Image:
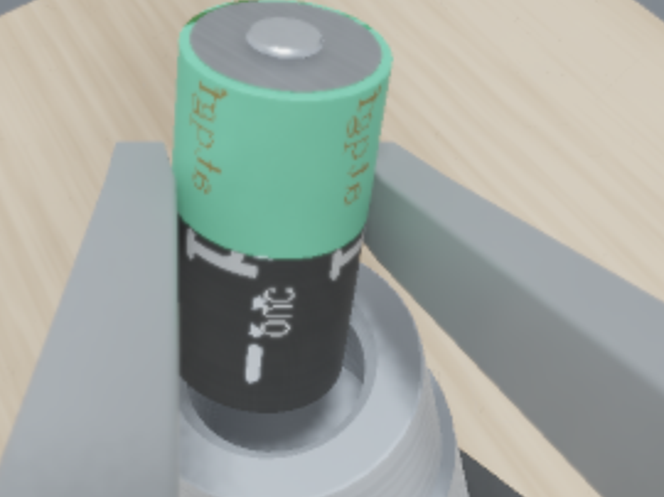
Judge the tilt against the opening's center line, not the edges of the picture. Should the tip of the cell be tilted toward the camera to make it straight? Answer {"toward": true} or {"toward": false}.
{"toward": false}
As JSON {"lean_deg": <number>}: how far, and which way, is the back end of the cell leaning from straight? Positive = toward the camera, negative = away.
{"lean_deg": -7}
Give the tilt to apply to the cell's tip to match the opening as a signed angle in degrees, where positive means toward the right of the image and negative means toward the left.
+20°
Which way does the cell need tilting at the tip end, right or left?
Right
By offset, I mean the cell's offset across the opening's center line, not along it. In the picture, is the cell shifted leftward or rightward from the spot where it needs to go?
It's shifted leftward.
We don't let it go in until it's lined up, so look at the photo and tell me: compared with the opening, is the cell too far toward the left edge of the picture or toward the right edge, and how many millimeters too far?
Toward the left edge, 1.7 mm
